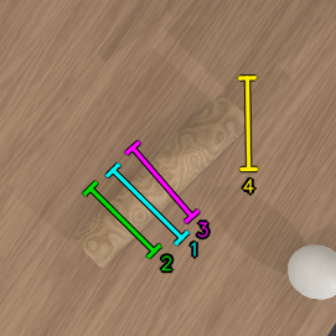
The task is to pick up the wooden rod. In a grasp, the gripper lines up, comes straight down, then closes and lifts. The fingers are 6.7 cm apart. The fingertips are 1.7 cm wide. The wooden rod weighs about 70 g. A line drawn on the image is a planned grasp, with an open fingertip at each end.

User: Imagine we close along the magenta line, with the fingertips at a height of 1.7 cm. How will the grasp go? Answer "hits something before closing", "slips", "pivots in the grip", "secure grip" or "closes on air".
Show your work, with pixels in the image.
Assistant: Open fingertips: (132, 147) and (191, 216)
Way in: clear.
The fingers overlap it by 1.4 cm from their tips.
Width at the pads: 3.1 cm
Once gripped, the pads press on it about 5° from head-on.
Weight: about 70 g
Center of mass: (160, 182), 0.0 cm horizontally from the middle of where it's gripped
The pads can hold that.
Answer: secure grip
